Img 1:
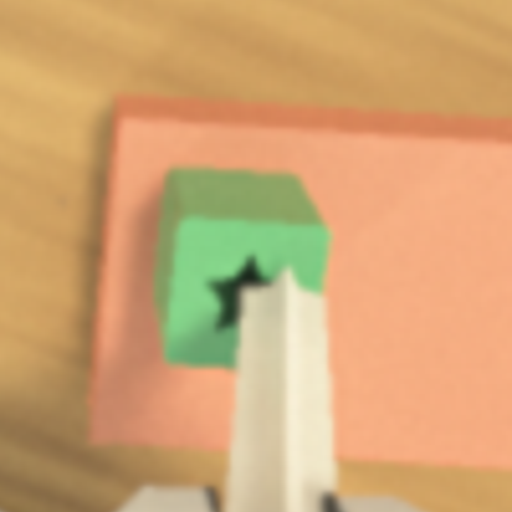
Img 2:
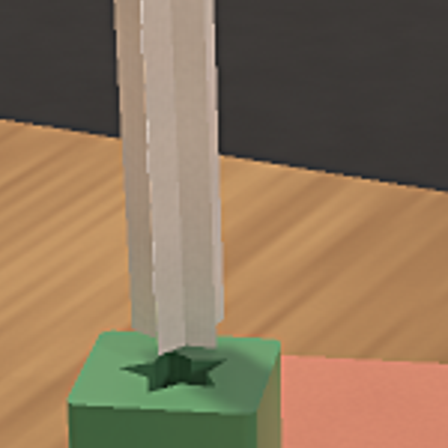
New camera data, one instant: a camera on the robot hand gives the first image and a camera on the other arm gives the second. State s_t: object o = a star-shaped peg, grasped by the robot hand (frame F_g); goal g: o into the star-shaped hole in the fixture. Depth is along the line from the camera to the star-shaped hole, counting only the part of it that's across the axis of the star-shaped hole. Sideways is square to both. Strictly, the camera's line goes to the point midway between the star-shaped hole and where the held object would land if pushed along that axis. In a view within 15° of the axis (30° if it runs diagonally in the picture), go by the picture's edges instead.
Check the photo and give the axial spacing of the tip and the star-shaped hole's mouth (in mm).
2.4 mm
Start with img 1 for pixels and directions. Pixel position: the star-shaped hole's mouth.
(246, 297)
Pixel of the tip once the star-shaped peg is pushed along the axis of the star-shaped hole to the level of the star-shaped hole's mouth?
(280, 298)
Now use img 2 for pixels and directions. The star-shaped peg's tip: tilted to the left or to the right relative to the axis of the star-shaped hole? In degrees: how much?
Right, 1°
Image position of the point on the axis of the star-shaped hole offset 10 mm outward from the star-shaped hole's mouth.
(173, 274)
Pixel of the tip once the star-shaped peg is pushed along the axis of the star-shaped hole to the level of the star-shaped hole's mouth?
(181, 354)
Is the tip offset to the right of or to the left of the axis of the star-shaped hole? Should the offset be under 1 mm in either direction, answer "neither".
neither
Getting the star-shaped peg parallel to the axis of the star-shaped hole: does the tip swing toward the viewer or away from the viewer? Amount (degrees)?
Toward, 8°
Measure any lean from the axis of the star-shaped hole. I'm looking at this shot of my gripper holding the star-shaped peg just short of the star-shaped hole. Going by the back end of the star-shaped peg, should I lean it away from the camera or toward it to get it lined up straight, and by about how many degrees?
Away from the camera, 8°
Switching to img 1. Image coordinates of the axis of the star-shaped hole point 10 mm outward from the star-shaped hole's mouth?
(256, 327)
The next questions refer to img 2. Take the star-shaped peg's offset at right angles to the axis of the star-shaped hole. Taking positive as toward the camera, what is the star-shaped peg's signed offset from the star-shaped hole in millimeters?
-3.9 mm
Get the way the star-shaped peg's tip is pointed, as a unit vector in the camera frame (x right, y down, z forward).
[0.04, 0.83, 0.56]
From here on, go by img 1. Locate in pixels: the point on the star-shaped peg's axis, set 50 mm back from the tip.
(280, 489)
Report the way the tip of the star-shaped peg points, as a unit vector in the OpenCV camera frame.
[0.17, -0.42, 0.89]
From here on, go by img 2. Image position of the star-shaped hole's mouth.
(176, 371)
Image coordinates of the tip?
(180, 331)
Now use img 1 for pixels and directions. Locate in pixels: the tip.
(282, 305)
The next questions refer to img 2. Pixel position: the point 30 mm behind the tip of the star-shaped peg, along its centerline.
(168, 48)
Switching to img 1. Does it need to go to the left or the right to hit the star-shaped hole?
left
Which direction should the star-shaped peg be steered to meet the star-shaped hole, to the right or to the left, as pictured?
It should be steered to the left.
